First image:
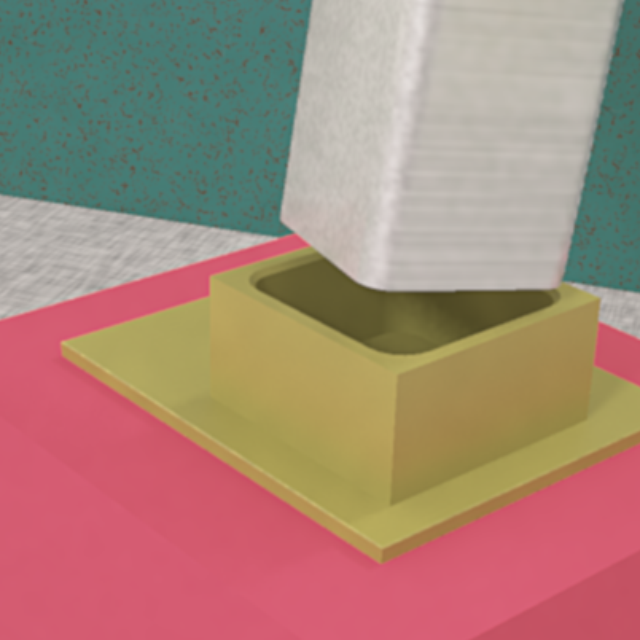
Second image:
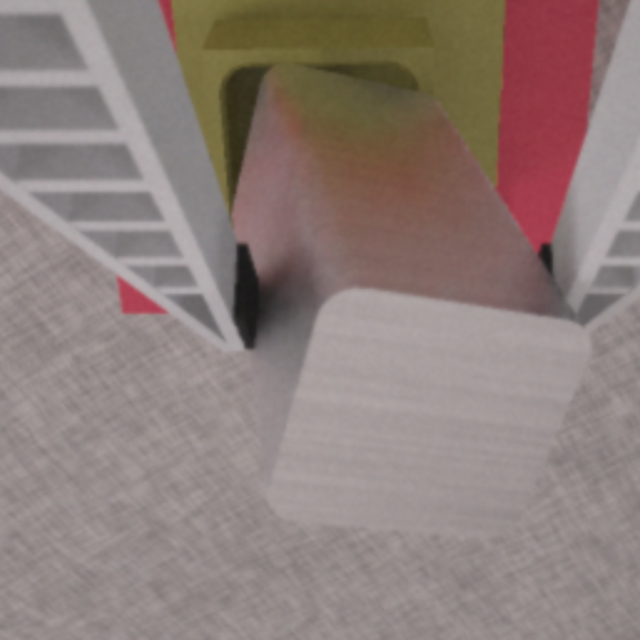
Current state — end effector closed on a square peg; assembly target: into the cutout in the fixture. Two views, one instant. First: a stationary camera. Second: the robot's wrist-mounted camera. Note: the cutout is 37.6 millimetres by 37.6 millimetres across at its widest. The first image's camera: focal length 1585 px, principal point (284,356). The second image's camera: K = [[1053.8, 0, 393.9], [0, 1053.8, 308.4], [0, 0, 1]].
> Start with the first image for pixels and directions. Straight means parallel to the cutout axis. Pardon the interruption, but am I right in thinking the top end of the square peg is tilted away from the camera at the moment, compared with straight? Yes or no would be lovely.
Yes
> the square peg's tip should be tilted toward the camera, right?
no
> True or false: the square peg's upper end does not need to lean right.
true
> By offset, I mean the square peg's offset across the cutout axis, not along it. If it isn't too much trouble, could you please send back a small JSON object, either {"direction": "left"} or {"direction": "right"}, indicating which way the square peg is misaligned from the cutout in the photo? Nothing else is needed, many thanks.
{"direction": "right"}
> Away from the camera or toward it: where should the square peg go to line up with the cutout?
Toward it
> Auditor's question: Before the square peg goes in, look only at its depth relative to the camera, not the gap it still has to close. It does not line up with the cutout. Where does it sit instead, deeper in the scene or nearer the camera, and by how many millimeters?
Deeper in the scene, 2.4 mm
